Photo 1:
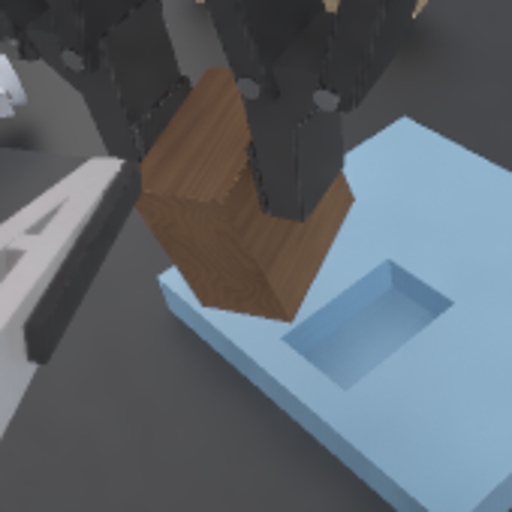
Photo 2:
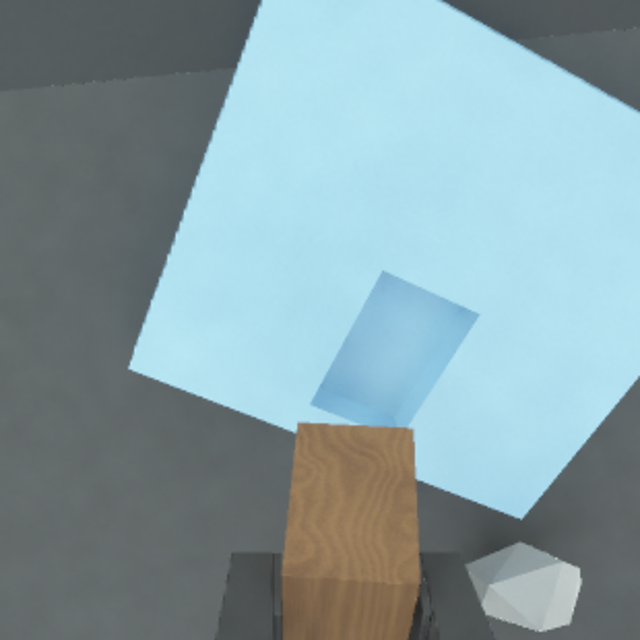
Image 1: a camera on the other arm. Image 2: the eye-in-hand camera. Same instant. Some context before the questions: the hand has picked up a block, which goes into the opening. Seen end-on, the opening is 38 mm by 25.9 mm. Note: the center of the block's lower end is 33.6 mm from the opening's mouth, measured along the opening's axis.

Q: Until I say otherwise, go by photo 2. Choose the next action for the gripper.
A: Swing the block's rear end 6.6° right and 8.0° towards the camera, pivoting on its leading end. Twist it 23.9° clockwise, as seen from its rear end. Move the block 14.1 mm right and 10.1 mm towards the camera. Then slide it straight in.
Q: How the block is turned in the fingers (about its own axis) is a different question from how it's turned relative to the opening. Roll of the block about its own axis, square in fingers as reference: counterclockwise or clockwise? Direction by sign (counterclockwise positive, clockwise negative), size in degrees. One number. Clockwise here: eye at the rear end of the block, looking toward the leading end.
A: 0.4
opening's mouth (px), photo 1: (368, 320)
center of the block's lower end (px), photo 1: (280, 252)
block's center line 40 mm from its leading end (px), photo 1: (214, 130)
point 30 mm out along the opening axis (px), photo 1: (351, 235)
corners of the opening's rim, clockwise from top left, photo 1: (280, 338), (388, 258), (455, 303), (345, 391)
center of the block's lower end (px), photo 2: (349, 486)
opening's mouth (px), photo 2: (391, 361)
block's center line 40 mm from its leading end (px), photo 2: (344, 637)
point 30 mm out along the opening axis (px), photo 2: (406, 427)
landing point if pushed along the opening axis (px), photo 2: (340, 407)
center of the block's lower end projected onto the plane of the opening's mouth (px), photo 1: (306, 347)
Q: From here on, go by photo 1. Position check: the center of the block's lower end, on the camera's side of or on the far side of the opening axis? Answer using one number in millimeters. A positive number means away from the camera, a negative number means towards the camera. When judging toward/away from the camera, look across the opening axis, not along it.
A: -3.9
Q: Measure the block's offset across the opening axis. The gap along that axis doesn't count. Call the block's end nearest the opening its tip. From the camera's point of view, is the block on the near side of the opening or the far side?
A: The near side.
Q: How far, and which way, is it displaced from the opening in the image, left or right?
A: 17.0 mm left
